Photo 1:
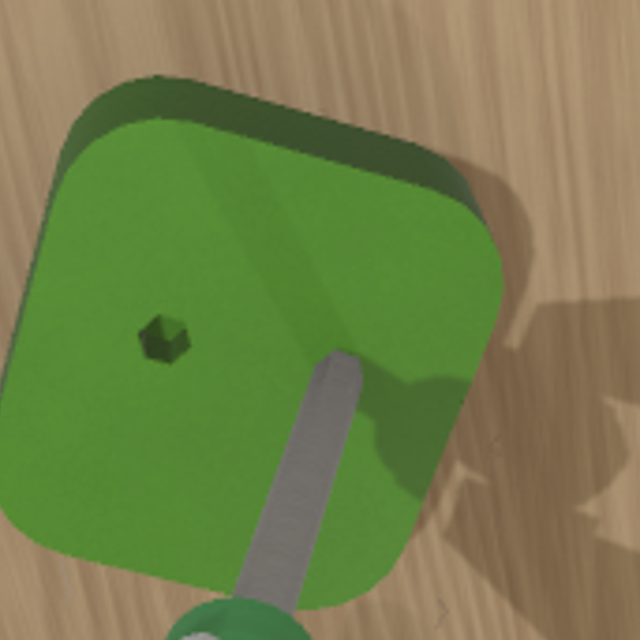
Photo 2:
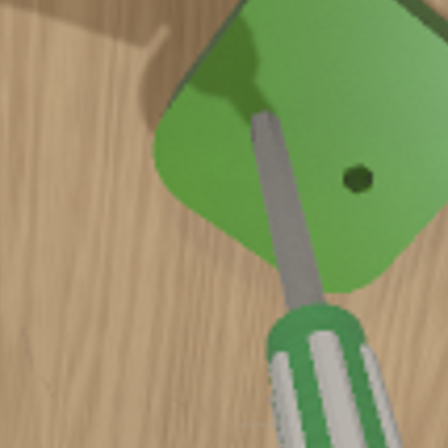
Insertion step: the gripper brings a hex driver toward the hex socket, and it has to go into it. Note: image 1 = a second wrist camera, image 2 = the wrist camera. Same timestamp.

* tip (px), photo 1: [339, 372]
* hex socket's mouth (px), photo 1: [164, 340]
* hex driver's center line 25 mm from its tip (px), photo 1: [309, 465]
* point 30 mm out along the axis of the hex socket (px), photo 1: [167, 463]
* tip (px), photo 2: [264, 123]
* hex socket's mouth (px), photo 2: [358, 179]
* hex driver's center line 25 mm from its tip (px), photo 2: [280, 194]
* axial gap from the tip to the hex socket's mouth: 1 mm
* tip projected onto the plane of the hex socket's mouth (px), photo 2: [264, 122]
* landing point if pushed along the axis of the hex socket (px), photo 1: [339, 369]

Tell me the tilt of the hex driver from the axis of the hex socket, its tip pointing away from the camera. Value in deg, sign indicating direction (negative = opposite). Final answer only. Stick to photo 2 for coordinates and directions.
-5

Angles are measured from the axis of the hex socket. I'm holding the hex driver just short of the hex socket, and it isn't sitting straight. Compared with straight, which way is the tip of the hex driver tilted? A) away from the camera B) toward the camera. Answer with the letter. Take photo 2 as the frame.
B

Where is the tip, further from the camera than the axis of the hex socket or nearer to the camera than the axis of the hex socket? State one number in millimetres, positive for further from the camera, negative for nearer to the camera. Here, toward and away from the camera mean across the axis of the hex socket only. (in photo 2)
-8

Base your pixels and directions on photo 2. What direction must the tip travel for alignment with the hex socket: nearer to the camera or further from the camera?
further

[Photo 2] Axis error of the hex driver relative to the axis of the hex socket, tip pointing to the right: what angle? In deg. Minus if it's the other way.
-11

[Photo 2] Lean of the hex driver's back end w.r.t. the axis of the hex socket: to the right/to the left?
right

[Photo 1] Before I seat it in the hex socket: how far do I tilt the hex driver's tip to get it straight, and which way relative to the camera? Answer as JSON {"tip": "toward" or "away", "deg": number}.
{"tip": "toward", "deg": 3}

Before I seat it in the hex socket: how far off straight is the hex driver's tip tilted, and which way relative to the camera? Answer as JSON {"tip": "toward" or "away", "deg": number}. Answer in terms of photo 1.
{"tip": "away", "deg": 3}

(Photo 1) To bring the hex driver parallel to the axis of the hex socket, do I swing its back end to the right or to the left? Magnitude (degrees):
12 degrees right

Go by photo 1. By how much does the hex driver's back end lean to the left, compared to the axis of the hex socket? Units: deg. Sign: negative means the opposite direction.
12
